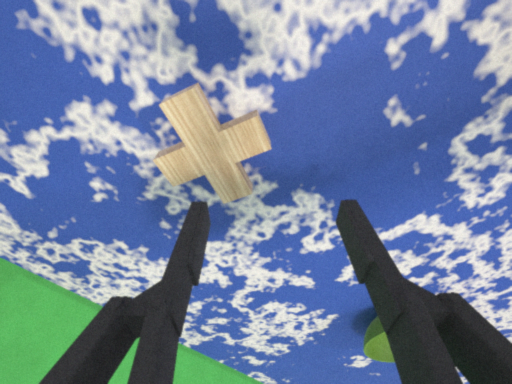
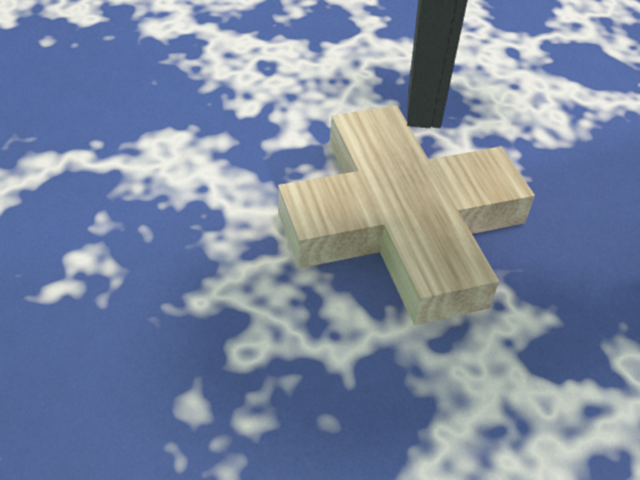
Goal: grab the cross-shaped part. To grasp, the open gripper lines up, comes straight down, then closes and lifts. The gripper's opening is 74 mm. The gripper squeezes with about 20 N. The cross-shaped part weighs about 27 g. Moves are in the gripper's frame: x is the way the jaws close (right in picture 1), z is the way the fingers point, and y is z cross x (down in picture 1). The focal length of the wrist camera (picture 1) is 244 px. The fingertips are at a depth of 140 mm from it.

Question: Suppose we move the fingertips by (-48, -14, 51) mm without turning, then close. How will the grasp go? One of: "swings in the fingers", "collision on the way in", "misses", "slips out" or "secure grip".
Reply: collision on the way in
